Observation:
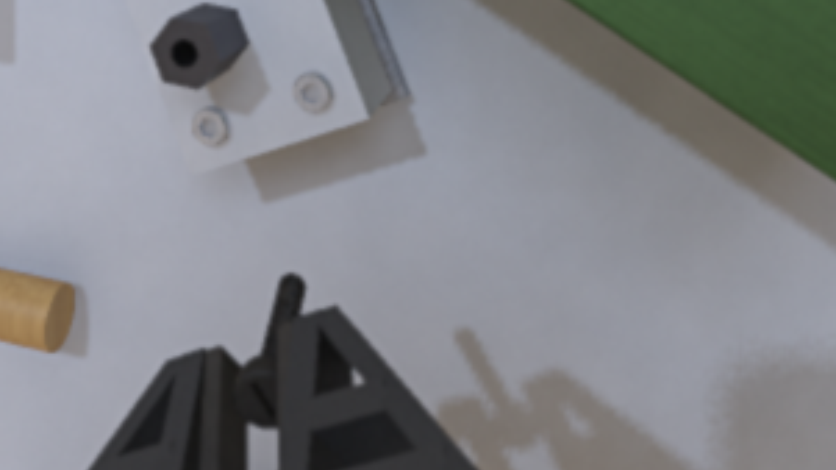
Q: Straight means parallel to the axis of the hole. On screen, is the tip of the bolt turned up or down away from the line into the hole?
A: up

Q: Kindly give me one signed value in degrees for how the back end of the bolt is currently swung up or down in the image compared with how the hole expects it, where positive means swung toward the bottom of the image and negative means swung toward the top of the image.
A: +7°

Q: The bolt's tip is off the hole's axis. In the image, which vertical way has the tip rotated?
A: Up

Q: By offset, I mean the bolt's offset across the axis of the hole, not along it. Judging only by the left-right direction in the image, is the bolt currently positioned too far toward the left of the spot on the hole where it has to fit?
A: No

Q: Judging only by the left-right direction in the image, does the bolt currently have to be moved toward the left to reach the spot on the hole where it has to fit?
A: Yes

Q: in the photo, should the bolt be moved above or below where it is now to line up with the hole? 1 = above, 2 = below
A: 1

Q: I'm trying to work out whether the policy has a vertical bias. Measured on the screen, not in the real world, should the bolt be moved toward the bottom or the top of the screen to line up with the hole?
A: Top

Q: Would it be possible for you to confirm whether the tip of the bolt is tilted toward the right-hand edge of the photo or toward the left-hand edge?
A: It is tilted toward the left-hand edge.

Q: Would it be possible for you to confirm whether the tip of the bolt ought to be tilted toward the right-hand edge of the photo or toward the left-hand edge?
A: It ought to be tilted toward the right-hand edge.

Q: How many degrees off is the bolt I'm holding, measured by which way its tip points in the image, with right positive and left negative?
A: -8°
